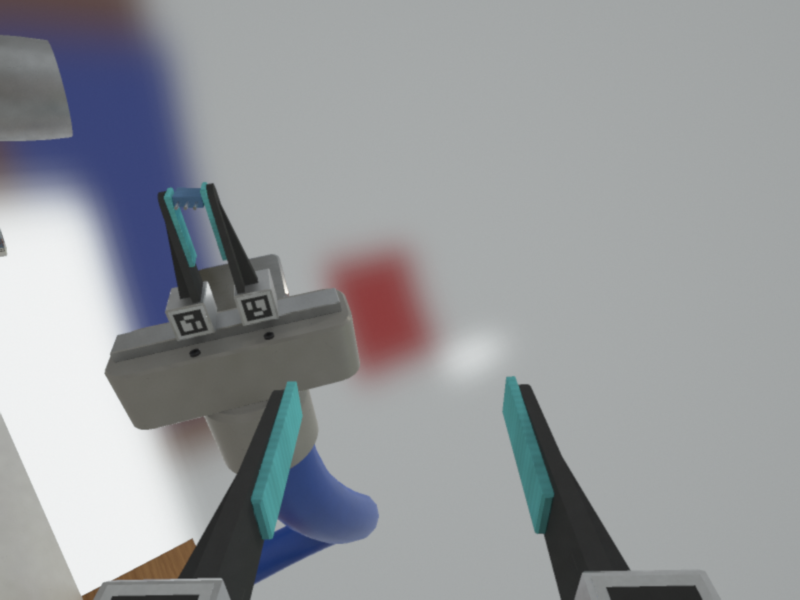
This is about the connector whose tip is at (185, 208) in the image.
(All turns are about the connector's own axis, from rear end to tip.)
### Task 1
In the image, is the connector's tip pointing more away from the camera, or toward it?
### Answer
toward
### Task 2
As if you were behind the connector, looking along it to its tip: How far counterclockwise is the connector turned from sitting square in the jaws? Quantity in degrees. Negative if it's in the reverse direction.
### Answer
11
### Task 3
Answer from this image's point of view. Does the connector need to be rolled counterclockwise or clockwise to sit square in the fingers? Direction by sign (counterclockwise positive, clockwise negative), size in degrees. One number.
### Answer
11
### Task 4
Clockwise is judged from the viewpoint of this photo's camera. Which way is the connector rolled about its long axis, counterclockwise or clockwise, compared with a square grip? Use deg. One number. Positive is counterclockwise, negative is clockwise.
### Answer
-11
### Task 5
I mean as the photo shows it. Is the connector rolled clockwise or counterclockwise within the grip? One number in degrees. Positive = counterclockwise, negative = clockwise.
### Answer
-11
